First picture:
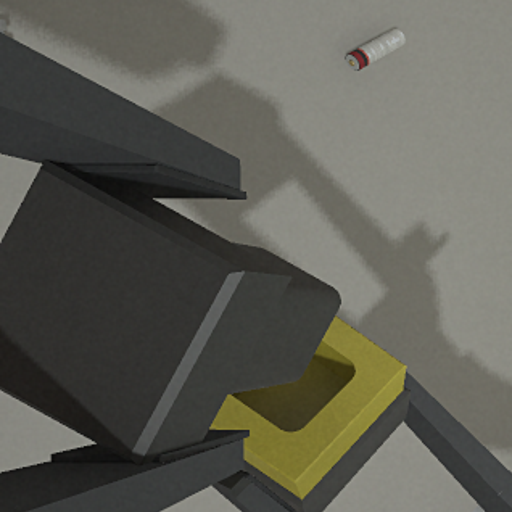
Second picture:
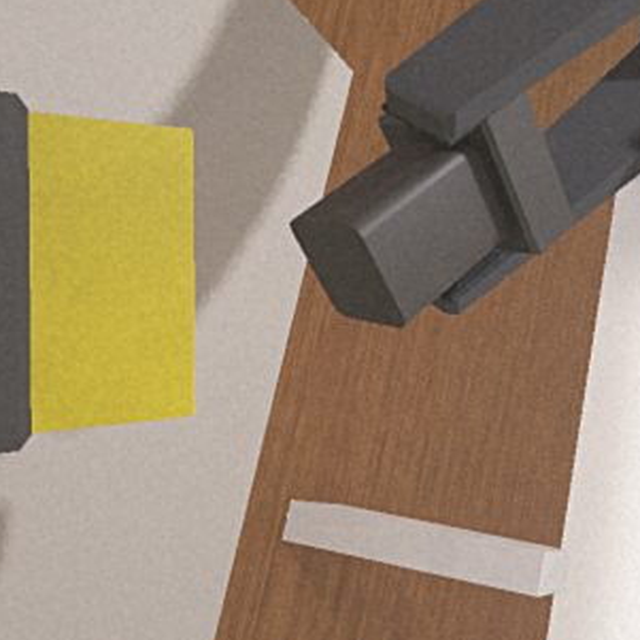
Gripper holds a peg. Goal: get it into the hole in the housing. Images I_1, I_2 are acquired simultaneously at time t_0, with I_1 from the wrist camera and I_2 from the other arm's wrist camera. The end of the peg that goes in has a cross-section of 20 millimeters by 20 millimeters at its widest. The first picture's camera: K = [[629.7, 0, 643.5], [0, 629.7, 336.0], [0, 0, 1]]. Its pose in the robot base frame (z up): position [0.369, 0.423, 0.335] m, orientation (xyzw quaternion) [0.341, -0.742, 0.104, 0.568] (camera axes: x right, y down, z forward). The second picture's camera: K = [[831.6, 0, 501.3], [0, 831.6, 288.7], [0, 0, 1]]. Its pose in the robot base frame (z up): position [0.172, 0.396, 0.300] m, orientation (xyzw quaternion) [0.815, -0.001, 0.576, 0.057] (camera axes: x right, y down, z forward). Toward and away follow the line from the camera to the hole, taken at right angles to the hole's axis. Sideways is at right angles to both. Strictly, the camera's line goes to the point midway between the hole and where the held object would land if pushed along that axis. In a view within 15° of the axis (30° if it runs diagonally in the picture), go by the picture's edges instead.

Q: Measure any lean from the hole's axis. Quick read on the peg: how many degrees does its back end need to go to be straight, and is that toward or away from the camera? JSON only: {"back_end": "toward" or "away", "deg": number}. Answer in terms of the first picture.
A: {"back_end": "away", "deg": 19}
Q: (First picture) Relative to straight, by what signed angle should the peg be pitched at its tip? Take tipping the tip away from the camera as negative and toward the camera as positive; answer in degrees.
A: +19°
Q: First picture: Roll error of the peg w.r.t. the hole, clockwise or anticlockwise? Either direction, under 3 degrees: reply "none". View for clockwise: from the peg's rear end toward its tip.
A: Anticlockwise
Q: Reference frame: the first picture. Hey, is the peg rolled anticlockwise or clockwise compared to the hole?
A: Anticlockwise
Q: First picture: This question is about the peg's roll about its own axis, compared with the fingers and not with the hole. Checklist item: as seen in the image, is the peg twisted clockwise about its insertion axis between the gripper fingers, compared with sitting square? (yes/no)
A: Yes
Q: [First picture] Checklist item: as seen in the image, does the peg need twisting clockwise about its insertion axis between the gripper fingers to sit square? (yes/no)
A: No
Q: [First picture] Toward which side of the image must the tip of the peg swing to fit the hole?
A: Left
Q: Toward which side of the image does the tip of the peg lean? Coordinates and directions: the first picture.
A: Right
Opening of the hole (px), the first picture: (290, 375)
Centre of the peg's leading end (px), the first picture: (273, 315)
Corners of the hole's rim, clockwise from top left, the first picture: (211, 381), (287, 316), (362, 368), (293, 438)
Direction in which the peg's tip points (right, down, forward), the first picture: [0.00, -0.03, 1.00]
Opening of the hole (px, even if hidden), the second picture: (151, 273)
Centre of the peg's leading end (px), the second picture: (346, 273)
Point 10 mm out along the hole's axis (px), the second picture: (222, 273)
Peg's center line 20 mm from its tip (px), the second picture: (428, 208)
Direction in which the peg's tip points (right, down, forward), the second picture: [-0.61, 0.58, -0.54]
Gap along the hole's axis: 30.3 mm
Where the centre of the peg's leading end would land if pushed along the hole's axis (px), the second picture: (150, 273)
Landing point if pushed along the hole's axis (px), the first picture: (289, 374)
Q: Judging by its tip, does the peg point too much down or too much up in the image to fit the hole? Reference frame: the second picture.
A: down
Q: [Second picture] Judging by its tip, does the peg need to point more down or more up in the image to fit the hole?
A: up
